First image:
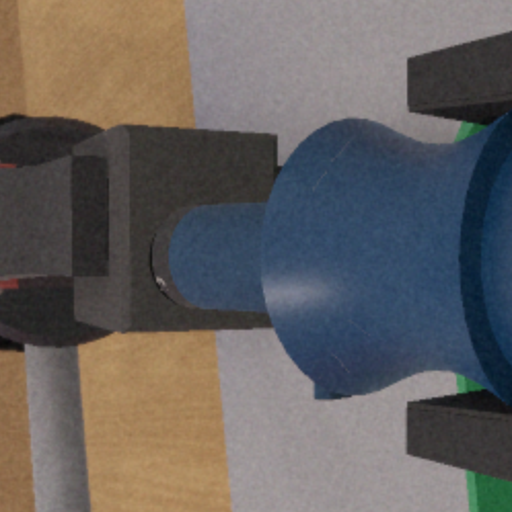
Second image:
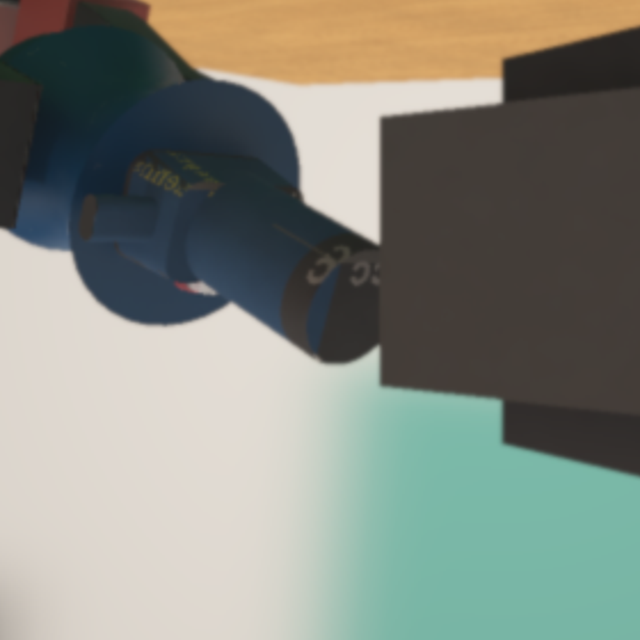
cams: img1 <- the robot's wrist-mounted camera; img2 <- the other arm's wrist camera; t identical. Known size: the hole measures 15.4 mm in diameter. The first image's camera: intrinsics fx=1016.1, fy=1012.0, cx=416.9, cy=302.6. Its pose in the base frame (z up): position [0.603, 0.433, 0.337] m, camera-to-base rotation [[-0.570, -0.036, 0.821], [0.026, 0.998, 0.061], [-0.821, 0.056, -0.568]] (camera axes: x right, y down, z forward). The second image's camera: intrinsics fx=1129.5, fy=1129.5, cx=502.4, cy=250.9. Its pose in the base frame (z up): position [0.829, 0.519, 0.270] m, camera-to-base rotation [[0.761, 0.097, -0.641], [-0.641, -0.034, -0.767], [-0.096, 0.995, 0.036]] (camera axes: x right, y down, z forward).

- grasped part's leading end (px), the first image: (192, 257)
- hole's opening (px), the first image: (198, 259)
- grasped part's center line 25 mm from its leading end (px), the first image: (319, 257)
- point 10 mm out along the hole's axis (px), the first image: (219, 259)
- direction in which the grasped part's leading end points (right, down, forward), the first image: [-0.77, -0.03, 0.63]
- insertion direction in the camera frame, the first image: [-0.49, -0.04, 0.87]
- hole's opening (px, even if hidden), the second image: (452, 260)
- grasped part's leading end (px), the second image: (357, 307)
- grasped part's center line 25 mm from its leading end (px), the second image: (227, 227)
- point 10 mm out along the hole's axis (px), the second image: (383, 260)
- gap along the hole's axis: 14 mm
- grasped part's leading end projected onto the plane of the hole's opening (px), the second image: (454, 312)
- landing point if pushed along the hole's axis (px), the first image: (164, 256)

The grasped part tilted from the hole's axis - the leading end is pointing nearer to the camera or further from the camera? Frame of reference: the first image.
nearer

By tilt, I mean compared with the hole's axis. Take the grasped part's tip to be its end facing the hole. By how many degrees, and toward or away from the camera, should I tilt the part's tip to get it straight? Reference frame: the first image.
21 degrees, away from the camera.

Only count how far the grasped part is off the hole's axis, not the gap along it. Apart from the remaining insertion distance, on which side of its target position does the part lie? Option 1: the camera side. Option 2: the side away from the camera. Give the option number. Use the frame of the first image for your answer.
1

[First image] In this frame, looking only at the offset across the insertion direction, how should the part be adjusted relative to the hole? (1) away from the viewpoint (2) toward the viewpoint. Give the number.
1

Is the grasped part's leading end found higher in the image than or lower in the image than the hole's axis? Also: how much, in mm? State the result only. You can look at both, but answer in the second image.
5 mm lower
